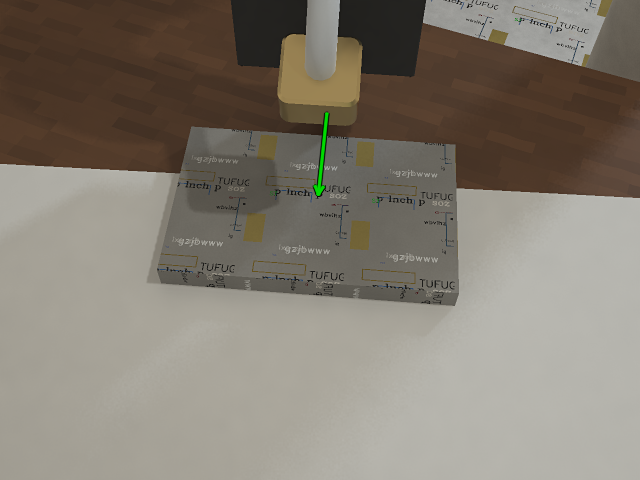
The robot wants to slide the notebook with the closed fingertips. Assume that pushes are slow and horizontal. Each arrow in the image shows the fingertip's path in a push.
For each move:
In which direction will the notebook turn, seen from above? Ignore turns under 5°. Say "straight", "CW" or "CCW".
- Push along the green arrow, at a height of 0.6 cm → straight
